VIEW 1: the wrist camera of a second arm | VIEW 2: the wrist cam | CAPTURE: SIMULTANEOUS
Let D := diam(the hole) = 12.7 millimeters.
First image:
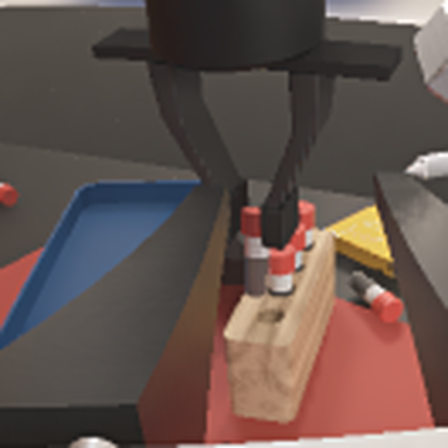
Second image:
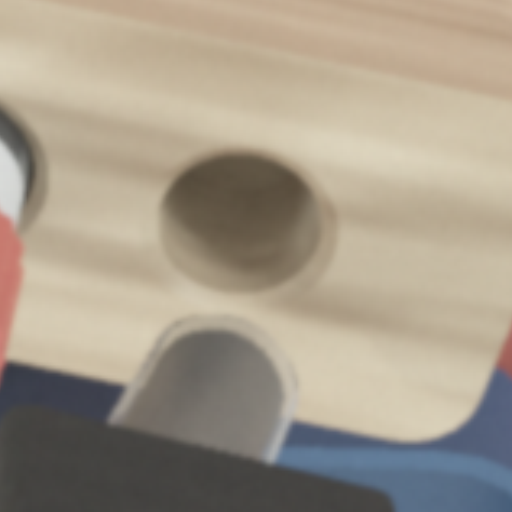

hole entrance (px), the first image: (269,314)
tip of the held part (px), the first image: (256,294)
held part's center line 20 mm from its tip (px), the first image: (257,252)
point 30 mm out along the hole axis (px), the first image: (266,258)
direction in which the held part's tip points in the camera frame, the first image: [-0.05, 0.97, 0.25]
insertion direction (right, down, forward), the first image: [0.00, 0.88, 0.47]
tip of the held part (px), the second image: (225,373)
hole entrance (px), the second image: (238,233)
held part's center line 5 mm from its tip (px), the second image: (207,411)
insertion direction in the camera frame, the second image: [0.10, -0.57, 0.81]
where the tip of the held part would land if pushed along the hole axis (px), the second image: (229,294)
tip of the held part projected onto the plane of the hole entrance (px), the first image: (257,313)

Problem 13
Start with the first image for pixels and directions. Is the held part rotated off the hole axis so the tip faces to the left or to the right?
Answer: left

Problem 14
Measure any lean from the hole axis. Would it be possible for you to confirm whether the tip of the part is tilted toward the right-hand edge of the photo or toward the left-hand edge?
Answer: It is tilted toward the left-hand edge.

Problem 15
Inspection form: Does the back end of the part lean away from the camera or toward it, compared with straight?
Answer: The back end leans 13.6° away from the camera.

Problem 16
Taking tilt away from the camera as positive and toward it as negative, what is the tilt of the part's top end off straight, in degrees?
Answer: +13.6°

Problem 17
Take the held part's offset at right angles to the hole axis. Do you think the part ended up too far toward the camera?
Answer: No

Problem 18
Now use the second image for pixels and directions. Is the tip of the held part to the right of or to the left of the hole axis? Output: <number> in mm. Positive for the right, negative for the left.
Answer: -0.5
